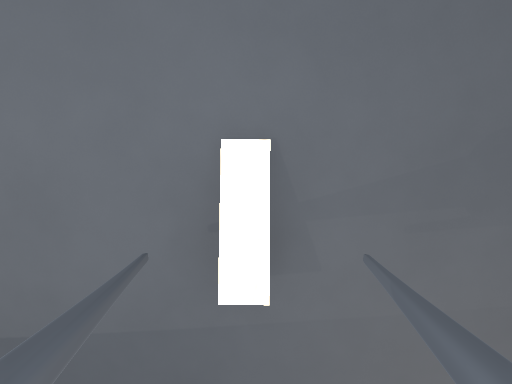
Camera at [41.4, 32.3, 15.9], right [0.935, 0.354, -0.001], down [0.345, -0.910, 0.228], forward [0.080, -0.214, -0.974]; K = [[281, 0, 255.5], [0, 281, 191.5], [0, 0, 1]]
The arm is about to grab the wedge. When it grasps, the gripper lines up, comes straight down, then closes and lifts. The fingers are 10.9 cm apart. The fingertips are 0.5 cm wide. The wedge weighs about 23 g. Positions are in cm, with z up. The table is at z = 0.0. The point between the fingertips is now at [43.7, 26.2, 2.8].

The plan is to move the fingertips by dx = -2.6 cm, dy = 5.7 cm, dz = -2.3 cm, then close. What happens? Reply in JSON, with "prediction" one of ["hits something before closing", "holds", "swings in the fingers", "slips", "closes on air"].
{"prediction": "closes on air"}

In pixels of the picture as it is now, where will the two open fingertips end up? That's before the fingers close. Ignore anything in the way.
[146, 129] and [350, 130]
